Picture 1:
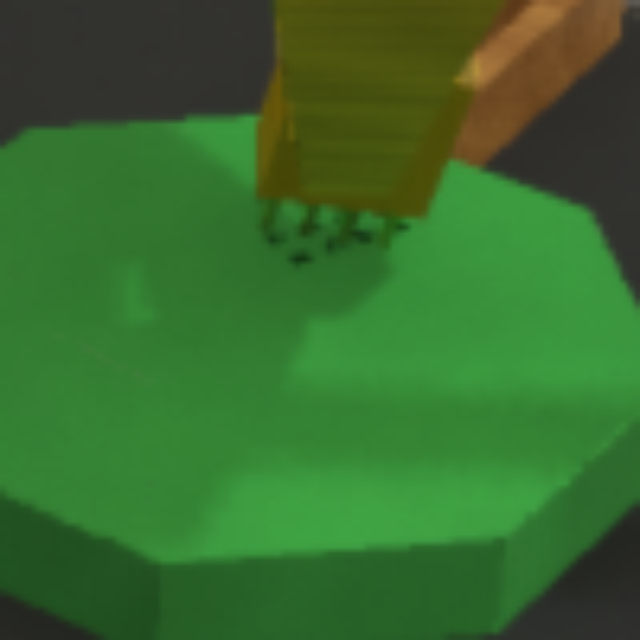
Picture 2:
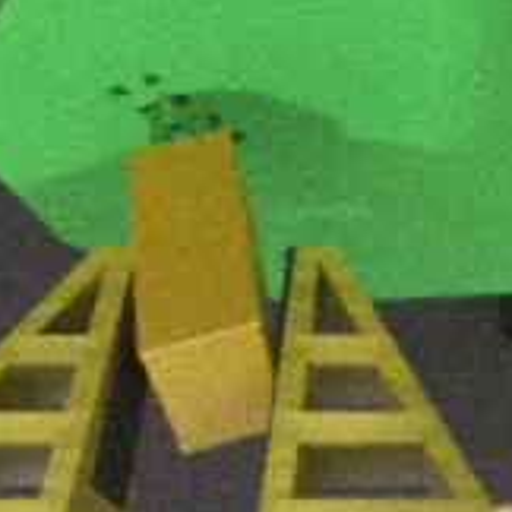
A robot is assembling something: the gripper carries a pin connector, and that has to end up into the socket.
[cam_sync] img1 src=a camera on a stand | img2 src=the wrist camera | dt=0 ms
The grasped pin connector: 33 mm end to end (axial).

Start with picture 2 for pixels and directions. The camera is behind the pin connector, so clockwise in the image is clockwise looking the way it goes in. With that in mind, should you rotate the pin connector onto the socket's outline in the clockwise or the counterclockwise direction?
Rotate it in the counterclockwise direction.
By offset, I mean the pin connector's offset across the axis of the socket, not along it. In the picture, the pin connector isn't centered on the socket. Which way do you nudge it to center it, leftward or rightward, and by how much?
Leftward, 1.8 mm
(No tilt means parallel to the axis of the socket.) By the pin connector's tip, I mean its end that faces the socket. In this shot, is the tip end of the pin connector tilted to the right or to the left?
It's tilted to the left.
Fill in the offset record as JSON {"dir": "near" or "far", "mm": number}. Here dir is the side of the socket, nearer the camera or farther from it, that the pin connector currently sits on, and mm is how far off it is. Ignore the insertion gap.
{"dir": "far", "mm": 1.7}
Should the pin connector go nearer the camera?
Yes
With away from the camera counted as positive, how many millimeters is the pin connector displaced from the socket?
1.7 mm
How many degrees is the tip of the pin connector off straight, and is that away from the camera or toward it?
14°, away from the camera
